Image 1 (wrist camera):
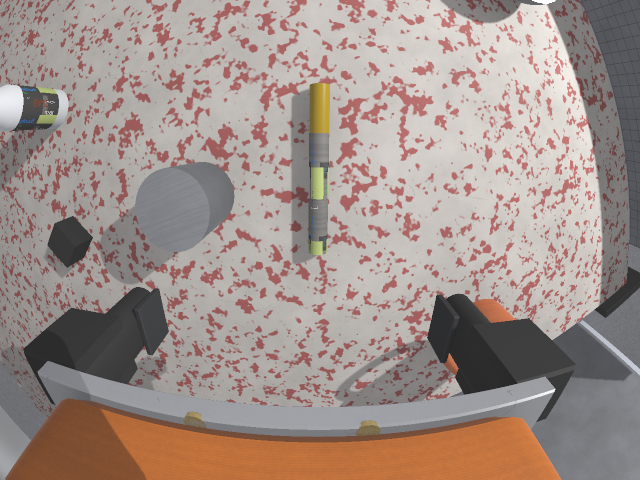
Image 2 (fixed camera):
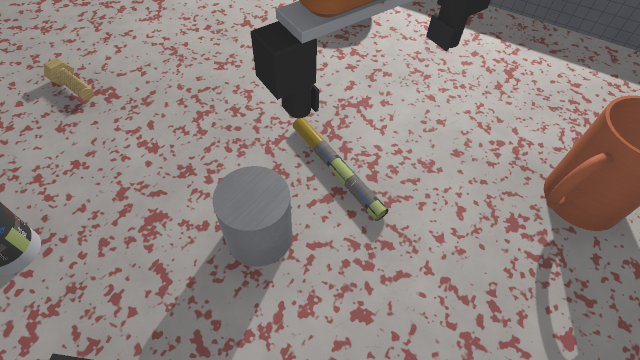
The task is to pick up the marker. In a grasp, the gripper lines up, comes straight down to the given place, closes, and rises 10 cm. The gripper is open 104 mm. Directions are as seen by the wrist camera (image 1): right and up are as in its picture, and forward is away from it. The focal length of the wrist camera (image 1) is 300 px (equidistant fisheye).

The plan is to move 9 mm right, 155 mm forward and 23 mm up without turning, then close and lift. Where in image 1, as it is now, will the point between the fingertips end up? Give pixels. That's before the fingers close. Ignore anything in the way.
(320, 246)

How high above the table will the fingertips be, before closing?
5 mm

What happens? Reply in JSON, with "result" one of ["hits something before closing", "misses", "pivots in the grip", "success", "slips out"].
{"result": "success"}

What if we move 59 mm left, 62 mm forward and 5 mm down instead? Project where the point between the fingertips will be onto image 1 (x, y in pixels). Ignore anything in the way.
(206, 295)

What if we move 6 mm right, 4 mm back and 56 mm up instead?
(310, 161)
